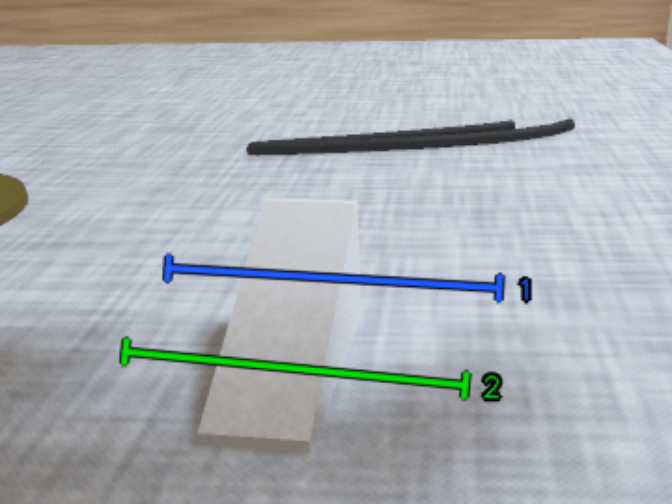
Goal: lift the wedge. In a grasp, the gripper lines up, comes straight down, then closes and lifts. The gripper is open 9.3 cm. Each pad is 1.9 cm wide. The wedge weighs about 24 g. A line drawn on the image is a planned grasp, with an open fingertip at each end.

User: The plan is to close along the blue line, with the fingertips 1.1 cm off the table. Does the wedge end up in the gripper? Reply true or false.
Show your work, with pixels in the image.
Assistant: Open fingertips: [168, 268] and [499, 287]
Way in: clear.
The fingers overlap it by 2.2 cm from their tips.
Width at the pads: 2.3 cm
Once gripped, the pads press on it head-on.
Weight: about 24 g
Center of mass: [296, 312], 1.9 cm horizontally from the middle of where it's gripped
The pads can hold that.
Answer: true
